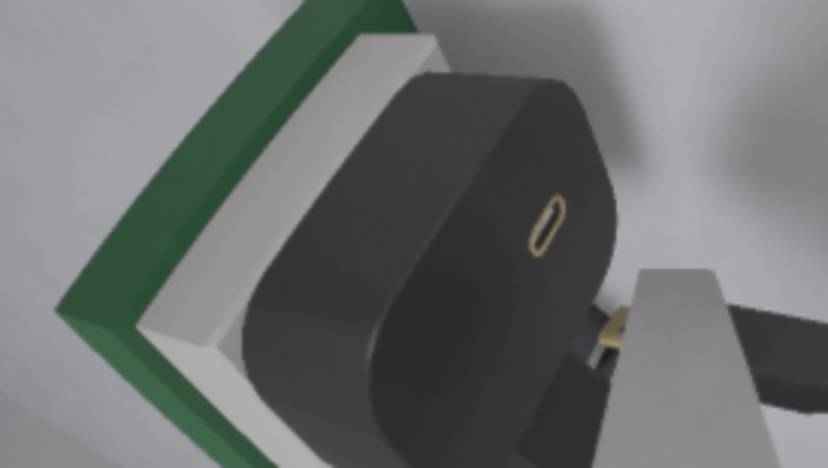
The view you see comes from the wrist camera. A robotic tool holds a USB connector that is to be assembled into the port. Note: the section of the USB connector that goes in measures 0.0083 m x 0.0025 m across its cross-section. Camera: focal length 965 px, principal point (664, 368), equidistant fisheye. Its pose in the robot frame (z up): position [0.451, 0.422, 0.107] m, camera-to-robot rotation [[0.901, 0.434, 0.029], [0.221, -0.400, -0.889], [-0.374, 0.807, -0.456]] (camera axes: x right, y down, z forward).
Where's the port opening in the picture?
(547, 225)
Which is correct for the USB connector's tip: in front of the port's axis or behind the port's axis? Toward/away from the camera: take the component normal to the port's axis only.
Behind
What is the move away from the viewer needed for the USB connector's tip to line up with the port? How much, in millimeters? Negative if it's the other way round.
-7.3
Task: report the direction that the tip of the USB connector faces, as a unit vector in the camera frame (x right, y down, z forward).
[-0.90, -0.20, 0.38]
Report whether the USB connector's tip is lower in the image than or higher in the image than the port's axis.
Lower
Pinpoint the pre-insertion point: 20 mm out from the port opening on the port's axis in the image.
(668, 245)
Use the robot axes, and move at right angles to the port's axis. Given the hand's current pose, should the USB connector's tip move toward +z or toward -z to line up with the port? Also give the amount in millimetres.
6.5 mm -z
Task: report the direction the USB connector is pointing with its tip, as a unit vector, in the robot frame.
[-0.89, -0.46, 0.00]
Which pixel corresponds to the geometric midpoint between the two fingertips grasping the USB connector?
(675, 318)
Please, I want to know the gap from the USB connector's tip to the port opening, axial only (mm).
9.8
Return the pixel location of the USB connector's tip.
(610, 324)
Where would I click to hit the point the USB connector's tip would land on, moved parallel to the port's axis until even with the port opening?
(555, 312)
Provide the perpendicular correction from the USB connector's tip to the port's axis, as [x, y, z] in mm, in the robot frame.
[-6.1, 11.8, -6.5]
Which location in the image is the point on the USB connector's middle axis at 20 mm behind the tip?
(733, 350)
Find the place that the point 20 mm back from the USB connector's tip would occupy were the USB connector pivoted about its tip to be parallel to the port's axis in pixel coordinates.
(733, 350)
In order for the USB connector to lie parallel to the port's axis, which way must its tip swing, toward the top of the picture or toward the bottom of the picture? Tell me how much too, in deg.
0°
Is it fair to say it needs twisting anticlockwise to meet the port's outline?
Yes
